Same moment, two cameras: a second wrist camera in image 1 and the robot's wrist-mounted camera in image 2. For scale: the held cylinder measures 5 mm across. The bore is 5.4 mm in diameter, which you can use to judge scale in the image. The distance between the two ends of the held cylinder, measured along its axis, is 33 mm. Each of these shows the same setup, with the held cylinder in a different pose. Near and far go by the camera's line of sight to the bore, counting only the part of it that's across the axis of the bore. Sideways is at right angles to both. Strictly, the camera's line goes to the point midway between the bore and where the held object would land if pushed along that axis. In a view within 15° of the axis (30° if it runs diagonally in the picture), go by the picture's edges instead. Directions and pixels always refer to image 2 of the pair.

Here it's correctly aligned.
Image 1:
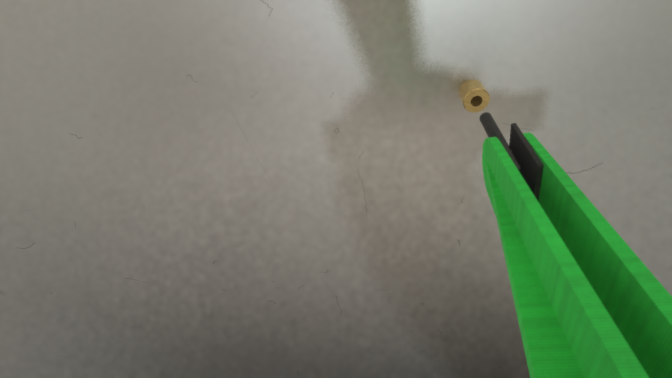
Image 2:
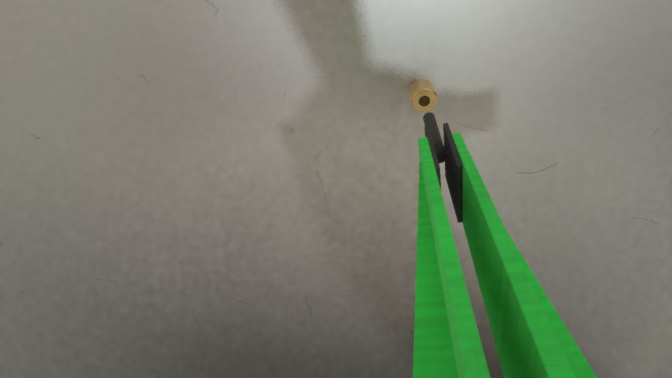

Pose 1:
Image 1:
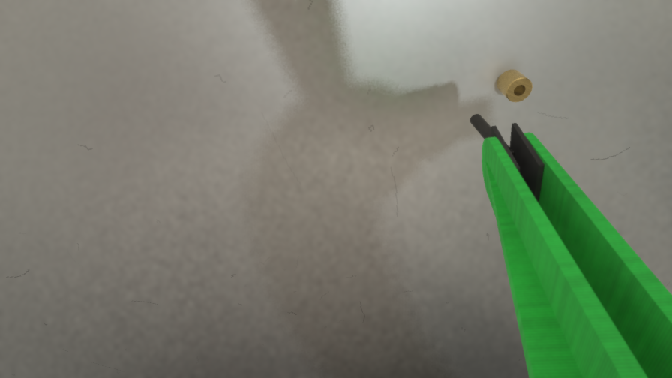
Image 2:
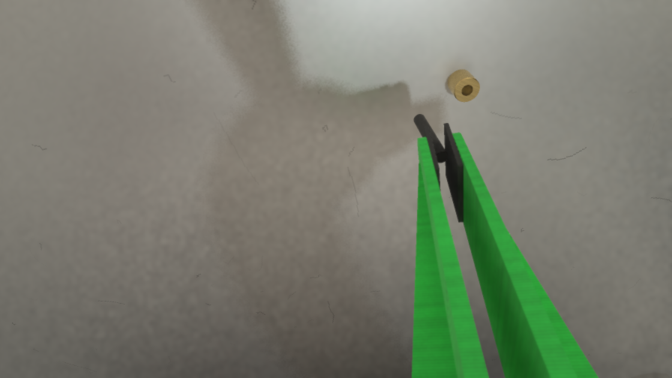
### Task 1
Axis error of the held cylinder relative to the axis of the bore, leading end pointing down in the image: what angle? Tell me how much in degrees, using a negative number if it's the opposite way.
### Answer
0.4
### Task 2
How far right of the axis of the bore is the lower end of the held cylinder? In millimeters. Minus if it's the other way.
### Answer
-25.9
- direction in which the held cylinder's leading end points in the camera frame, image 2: [-0.08, -0.58, 0.81]
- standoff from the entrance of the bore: 18.4 mm

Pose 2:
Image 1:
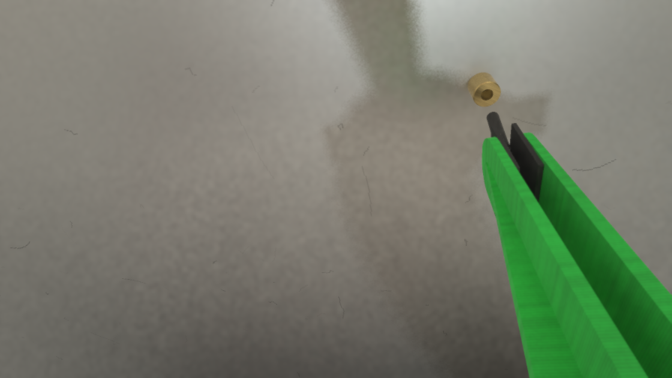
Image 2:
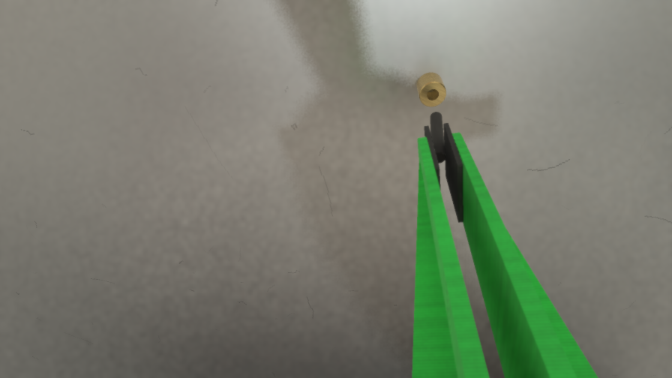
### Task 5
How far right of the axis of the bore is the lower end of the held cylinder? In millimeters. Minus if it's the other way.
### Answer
-1.5
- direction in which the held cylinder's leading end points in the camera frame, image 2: [0.17, -0.61, 0.78]
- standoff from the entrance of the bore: 12.5 mm

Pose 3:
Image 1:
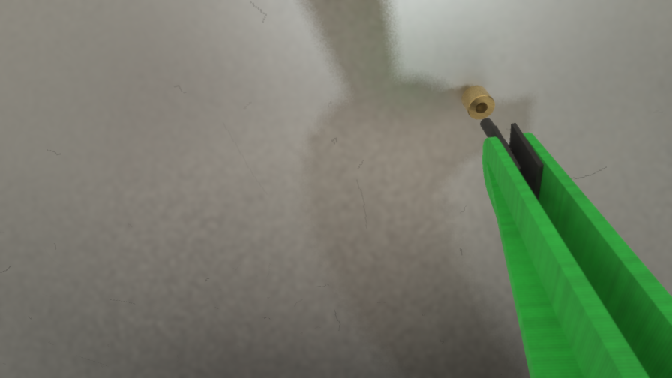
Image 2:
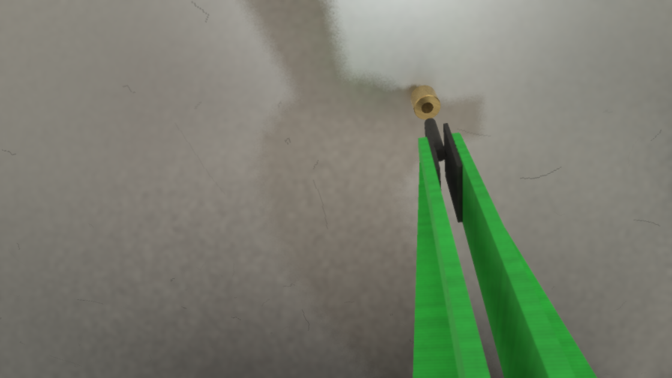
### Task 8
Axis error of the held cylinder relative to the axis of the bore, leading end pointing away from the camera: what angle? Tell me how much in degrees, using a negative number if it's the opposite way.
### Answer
7.2
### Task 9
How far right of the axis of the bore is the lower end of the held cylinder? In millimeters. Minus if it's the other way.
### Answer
-1.3
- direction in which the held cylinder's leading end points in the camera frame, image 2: [0.10, -0.51, 0.85]
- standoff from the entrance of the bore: 8.9 mm

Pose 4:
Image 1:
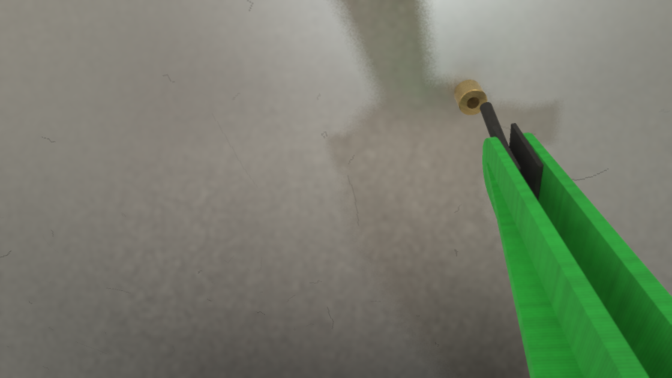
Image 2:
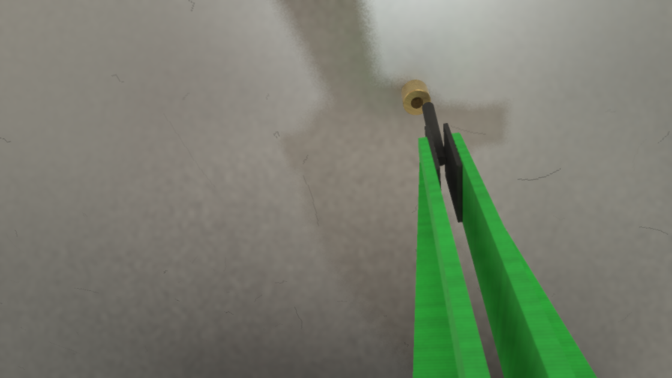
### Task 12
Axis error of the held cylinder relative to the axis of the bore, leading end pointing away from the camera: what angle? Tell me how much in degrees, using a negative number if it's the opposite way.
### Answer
-13.3
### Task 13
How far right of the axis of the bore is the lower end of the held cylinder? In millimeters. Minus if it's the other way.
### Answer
4.0
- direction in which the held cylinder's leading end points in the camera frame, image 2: [0.01, -0.76, 0.65]
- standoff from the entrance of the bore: 5.3 mm

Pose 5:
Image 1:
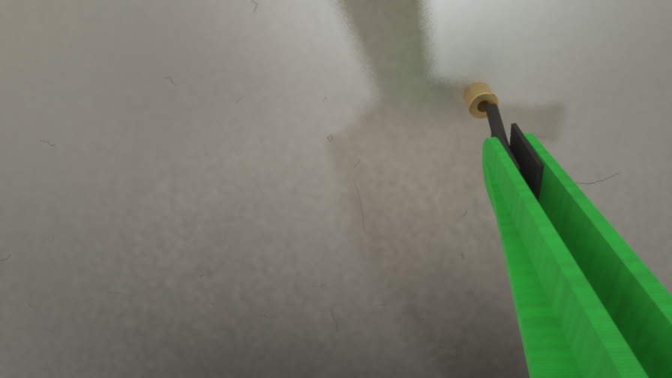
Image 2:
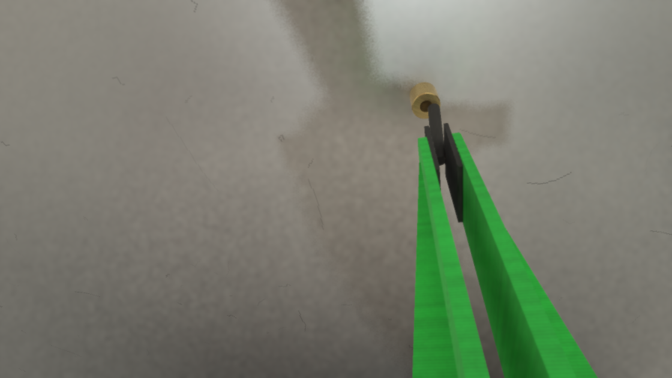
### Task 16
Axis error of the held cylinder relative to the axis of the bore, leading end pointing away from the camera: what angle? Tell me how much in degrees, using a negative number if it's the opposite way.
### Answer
-9.0
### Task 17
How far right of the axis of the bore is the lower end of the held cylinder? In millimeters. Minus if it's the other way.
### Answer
2.8
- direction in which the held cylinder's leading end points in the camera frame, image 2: [0.11, -0.74, 0.67]
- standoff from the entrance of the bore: 0.6 mm
